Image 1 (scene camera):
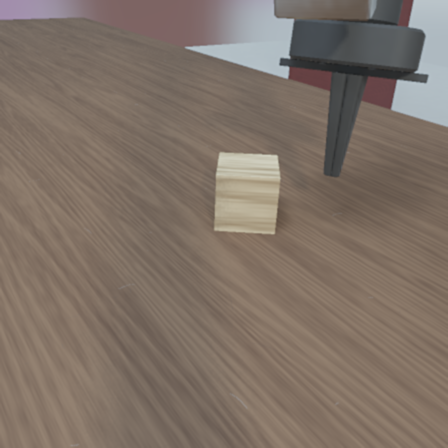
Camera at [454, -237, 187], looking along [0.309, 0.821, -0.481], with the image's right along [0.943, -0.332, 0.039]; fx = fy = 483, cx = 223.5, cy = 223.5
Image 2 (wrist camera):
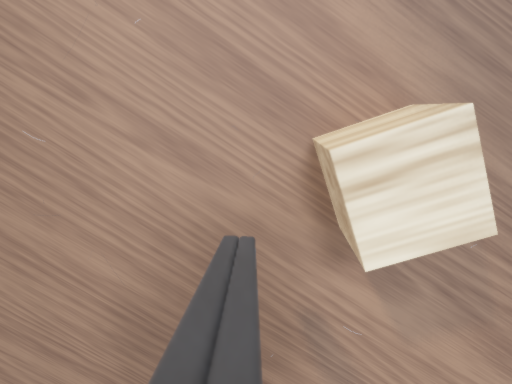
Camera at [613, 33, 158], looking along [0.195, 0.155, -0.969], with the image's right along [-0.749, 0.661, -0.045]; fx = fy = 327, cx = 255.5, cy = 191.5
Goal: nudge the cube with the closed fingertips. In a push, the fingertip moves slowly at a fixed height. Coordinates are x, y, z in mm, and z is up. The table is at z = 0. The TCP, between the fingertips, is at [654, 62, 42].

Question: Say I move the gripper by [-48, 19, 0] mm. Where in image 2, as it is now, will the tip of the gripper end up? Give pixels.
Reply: [369, 199]

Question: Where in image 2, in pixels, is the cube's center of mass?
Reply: [390, 179]

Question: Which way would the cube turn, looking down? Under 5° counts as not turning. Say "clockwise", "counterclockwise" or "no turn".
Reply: no turn
